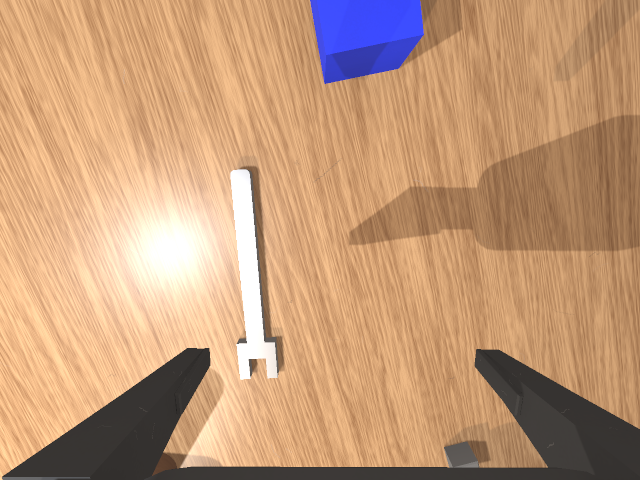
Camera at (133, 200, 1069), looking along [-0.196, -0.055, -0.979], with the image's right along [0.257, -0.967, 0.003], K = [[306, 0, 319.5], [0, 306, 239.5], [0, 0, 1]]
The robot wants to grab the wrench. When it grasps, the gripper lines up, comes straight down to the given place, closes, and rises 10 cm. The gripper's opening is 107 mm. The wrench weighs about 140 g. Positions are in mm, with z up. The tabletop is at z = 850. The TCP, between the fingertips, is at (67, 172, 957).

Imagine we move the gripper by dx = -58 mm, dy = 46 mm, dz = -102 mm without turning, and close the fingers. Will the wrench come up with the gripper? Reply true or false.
true

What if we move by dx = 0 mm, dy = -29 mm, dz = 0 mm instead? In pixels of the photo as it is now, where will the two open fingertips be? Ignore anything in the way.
(280, 372) and (540, 373)

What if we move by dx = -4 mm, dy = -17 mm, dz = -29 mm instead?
(262, 338) and (475, 339)
